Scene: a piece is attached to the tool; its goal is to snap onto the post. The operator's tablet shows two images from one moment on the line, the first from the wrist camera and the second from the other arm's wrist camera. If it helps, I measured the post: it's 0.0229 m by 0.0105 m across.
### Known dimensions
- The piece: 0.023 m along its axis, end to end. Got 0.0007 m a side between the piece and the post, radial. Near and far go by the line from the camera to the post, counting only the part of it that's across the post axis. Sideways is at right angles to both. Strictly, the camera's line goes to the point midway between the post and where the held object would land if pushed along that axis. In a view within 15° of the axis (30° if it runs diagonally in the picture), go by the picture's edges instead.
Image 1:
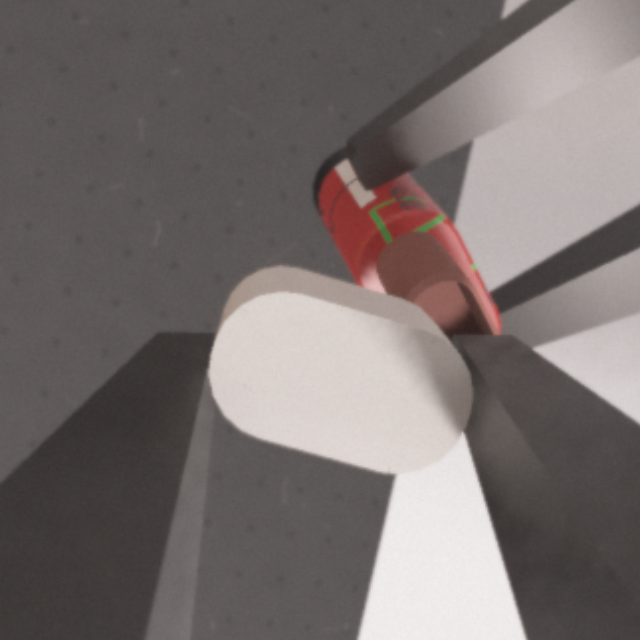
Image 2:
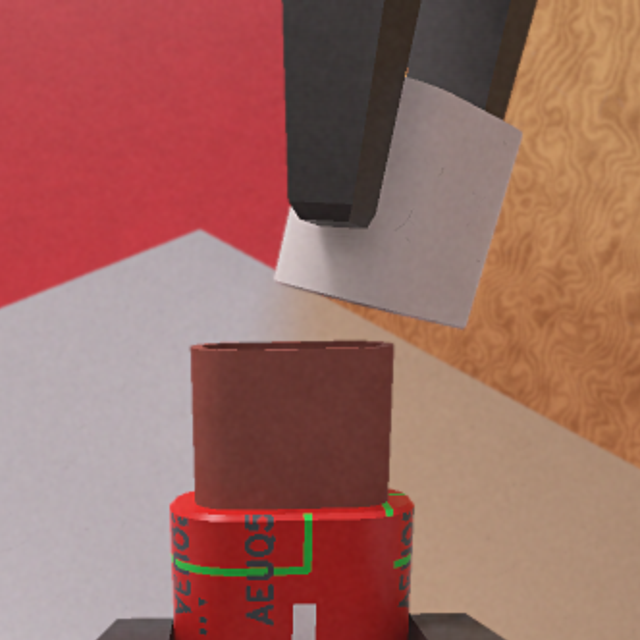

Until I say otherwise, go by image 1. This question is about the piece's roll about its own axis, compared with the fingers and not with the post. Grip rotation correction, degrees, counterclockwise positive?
+16°
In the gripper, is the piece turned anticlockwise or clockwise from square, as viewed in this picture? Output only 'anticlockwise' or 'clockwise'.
clockwise
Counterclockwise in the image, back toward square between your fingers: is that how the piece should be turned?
Yes
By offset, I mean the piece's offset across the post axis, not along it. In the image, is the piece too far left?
Yes
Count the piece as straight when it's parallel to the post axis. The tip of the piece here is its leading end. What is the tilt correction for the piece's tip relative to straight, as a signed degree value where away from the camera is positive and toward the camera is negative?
-14°
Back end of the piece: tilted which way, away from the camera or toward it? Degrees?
Toward the camera, 14°
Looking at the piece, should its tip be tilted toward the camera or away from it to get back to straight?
toward
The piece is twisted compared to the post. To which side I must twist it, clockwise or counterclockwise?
Clockwise
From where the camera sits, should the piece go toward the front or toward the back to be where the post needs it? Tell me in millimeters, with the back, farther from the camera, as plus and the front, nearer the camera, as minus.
+11.1 mm
